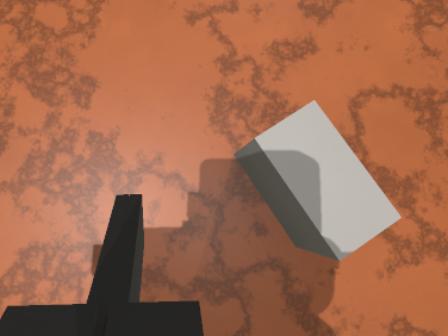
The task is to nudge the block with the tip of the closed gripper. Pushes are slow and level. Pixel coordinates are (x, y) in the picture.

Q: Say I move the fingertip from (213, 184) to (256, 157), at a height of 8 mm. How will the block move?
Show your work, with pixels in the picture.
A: In the picture, it goes mostly right.
The center of mass is at (304, 181). Projected to the push's height, it's at (291, 183).
The push's line passes above the center of mass.
Pushing right, above the center of mass, turns it clockwise.
Answer: It slides, and turns clockwise by about 15° (seen from above).
